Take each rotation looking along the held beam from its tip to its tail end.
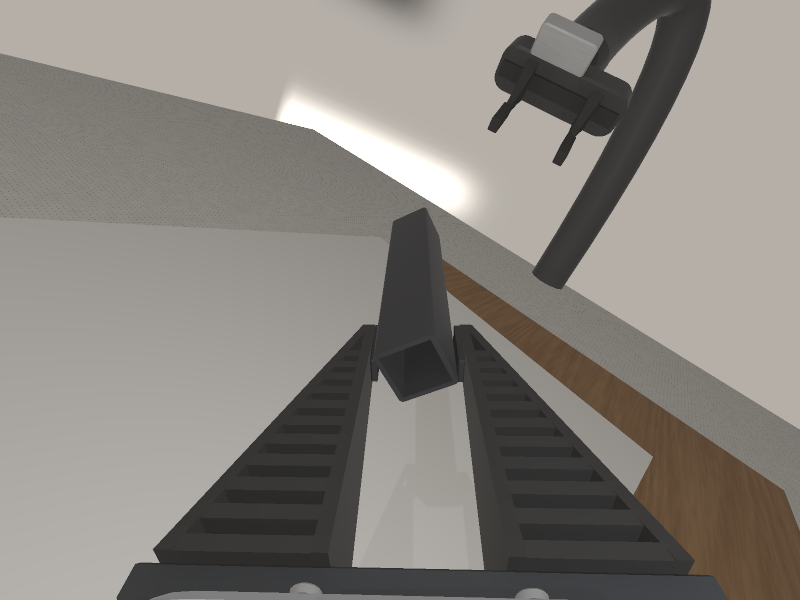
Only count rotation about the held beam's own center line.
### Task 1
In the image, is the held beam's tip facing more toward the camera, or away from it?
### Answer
Away

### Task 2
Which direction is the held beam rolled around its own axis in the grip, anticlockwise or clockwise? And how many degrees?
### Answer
Clockwise, 25 degrees

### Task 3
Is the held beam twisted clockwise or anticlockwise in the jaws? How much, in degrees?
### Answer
Clockwise, 25 degrees
